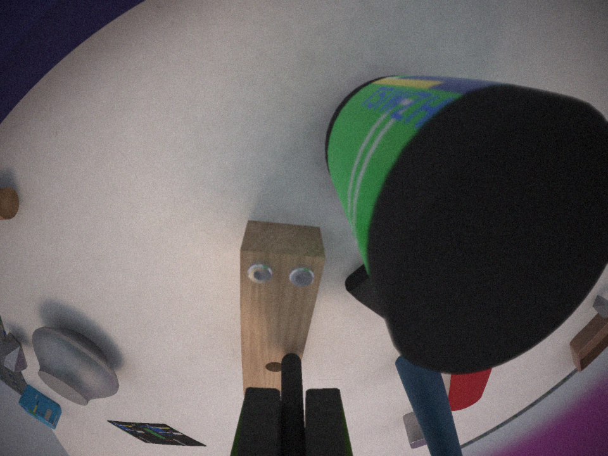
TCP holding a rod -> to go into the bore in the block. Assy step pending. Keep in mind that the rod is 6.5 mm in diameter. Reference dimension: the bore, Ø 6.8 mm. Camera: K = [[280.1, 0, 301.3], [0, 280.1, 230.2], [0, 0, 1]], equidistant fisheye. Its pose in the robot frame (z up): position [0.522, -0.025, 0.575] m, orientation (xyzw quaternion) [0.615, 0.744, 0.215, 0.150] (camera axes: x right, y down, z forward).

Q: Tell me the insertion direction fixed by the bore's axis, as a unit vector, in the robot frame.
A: [0.00, 0.00, -1.00]

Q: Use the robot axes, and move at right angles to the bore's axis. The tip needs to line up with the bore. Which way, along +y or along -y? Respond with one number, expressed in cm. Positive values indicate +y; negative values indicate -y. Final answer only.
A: -0.4

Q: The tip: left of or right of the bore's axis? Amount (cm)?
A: right, 0.6 cm

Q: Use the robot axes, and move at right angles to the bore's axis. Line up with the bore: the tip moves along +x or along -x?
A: +x

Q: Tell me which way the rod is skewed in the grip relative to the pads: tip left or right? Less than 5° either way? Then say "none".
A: none

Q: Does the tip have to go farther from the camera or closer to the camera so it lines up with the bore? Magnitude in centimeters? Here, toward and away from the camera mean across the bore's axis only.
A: farther, 0.8 cm

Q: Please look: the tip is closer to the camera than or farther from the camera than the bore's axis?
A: closer
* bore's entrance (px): [275, 367]
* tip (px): [291, 354]
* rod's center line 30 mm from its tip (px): [293, 439]
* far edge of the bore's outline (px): [275, 371]
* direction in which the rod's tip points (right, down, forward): [-0.04, -0.51, 0.86]
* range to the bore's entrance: 10.3 cm
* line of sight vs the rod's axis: 56°

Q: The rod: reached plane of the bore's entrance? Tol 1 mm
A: yes
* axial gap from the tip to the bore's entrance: 0.0 cm
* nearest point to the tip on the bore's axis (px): [274, 367]
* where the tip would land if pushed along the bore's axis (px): [291, 354]
